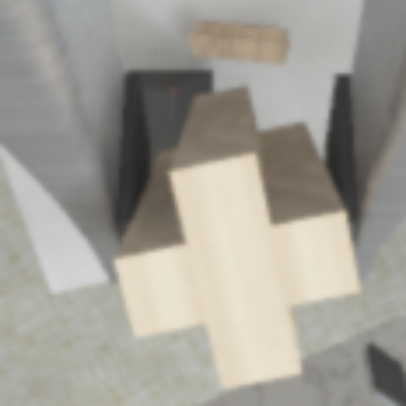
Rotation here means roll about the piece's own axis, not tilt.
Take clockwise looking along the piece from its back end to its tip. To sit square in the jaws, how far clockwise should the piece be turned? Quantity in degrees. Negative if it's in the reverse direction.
12

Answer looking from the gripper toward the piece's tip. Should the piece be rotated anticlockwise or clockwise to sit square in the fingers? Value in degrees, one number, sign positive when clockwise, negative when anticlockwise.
12
